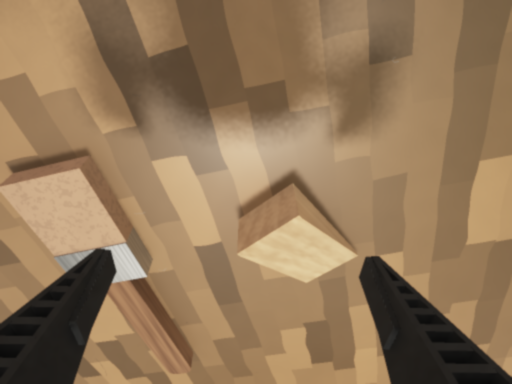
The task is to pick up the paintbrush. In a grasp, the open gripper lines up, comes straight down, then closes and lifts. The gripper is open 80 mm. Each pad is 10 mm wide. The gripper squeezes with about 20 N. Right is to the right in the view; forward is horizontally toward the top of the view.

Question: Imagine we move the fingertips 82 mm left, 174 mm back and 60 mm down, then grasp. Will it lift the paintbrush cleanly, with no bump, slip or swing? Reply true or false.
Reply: false
